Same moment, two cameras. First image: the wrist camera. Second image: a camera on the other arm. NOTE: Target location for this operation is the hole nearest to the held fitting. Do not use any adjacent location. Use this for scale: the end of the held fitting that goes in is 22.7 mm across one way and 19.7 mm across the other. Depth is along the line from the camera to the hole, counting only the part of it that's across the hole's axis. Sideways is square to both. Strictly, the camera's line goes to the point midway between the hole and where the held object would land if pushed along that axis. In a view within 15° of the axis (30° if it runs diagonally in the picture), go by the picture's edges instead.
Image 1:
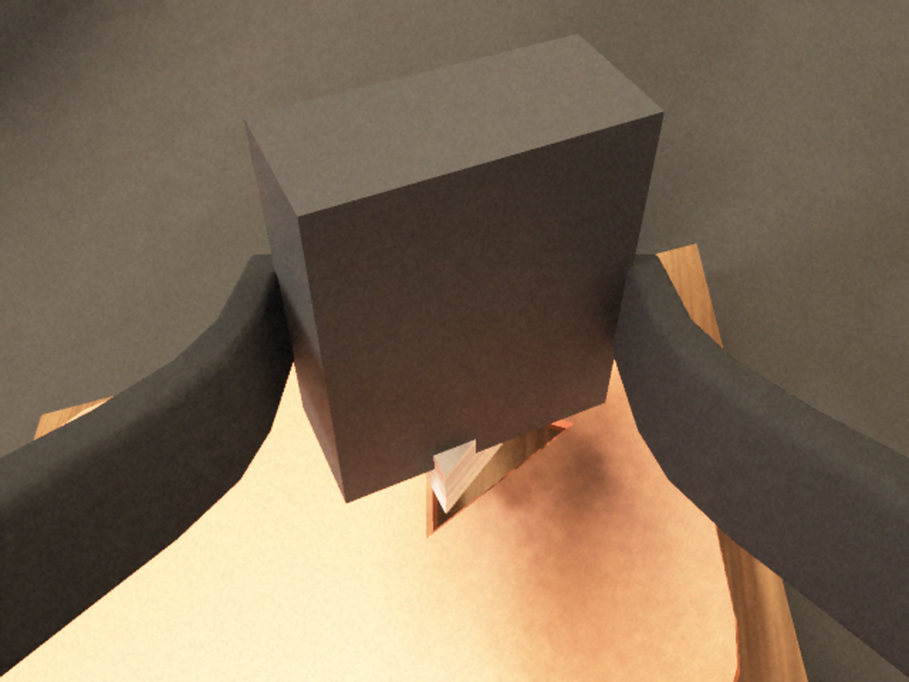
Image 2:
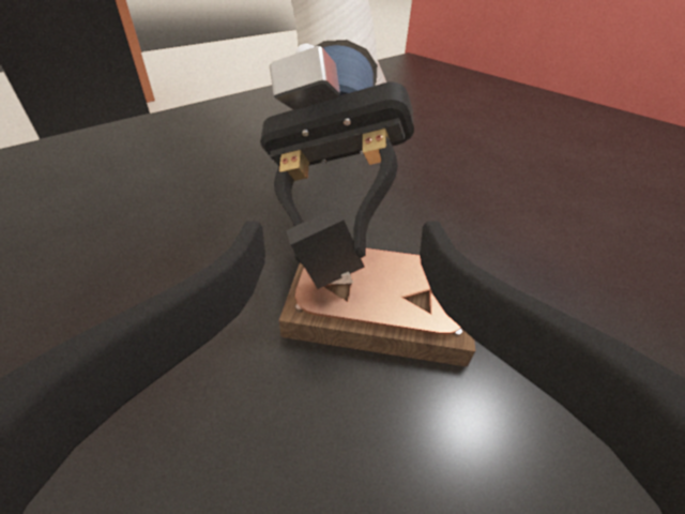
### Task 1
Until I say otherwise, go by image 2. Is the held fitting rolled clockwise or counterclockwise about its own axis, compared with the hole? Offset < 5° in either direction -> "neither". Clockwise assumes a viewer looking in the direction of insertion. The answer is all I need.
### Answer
Counterclockwise
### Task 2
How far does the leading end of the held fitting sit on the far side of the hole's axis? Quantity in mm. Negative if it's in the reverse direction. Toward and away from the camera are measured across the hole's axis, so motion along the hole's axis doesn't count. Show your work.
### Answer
Image 2: leading end at (341, 276), hole at (340, 287)
Image 1: leading end at (454, 435), hole at (473, 445)
Let g be the gap along the axis, d the offset away from image 2's camera, and s the offset to the right in image 2
s ≈ 0.2 mm
In image 2 it looks 7.8 mm out along the axis: 0.68 g + 0.73 d = 7.8
In image 1 it looks 2.7 mm out along the axis: 0.57 g - 0.76 d + 0.32 s = 2.7
Solving: g = 8.4 mm, d = 2.8 mm
Answer: 2.8
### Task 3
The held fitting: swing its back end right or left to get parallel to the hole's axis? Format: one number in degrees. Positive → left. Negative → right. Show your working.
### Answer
Leading end at (341, 276)
50 mm back along its center line: (315, 226)
If it were straight, that would be at (344, 220)
The difference has a component of 29.4 px left
At about 1.59 px/mm, that's 29.4 / 1.59 = 18.5 mm
Its back end leans asin(18.5 / 50) = 22° that way, so its leading end points right
Answer: -22
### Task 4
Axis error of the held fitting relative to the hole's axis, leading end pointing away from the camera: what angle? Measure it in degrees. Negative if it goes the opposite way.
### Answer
3
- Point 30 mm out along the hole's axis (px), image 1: (388, 331)
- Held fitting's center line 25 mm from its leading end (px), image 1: (454, 307)
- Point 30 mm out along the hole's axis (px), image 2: (342, 257)
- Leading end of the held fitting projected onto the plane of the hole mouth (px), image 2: (341, 285)
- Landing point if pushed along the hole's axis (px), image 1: (475, 462)
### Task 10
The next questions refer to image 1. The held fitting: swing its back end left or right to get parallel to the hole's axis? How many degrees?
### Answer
21° left
